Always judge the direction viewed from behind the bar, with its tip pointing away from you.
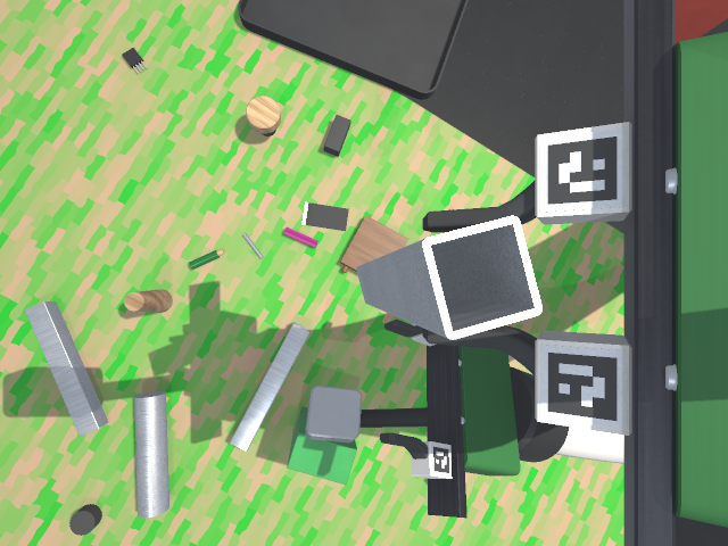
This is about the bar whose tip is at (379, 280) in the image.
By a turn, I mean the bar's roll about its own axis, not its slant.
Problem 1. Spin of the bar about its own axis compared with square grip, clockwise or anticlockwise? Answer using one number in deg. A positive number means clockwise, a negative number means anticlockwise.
-15
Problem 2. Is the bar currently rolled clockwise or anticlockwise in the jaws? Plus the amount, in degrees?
15° anticlockwise
